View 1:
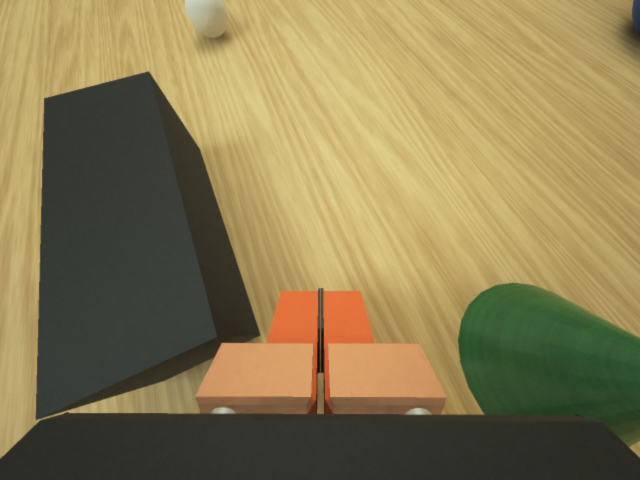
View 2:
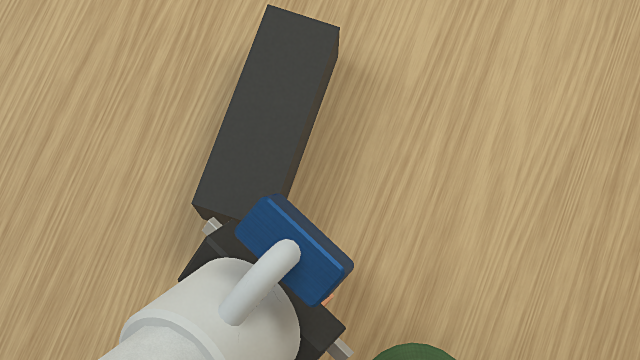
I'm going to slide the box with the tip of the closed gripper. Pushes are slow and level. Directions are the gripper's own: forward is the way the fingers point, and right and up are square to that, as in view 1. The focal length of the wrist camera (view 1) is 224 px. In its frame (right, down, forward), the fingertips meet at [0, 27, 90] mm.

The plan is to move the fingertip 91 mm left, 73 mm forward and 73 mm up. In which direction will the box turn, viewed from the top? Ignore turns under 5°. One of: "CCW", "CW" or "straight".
CCW

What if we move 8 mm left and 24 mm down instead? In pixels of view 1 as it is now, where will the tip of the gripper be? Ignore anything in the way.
[303, 352]

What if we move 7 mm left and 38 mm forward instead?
[308, 262]

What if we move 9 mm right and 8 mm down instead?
[342, 324]
